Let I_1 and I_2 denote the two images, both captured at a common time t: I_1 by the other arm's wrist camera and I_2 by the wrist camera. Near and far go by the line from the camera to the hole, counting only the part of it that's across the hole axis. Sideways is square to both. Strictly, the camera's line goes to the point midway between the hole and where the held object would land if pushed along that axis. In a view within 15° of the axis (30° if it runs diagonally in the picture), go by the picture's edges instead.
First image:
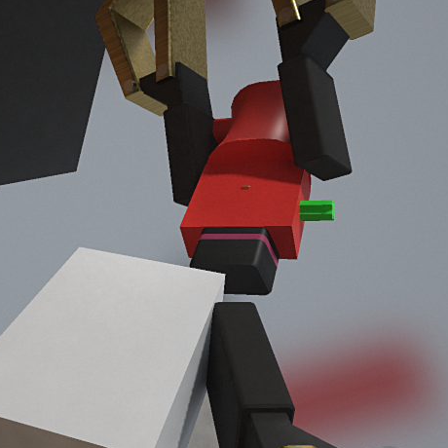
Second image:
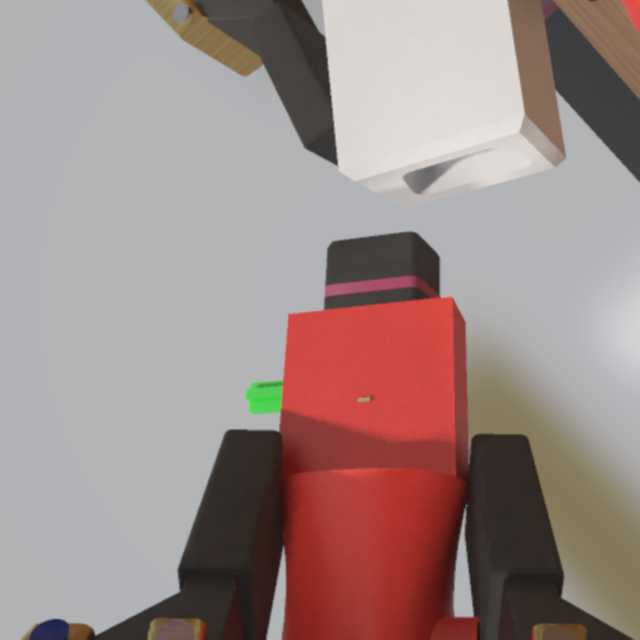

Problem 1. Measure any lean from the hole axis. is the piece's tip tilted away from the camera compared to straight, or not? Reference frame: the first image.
yes
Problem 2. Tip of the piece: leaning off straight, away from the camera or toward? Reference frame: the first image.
Away
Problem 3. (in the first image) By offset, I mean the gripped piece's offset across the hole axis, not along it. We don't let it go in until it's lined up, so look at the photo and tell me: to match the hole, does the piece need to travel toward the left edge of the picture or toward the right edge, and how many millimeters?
Toward the left edge, 17 mm
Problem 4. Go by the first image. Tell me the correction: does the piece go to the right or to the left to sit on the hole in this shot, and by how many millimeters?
To the left, 17 millimeters
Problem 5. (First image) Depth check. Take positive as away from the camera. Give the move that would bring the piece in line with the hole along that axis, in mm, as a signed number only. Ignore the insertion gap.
+9
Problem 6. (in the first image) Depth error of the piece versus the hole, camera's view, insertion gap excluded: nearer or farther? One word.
nearer
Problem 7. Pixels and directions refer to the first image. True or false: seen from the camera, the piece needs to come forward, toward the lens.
False
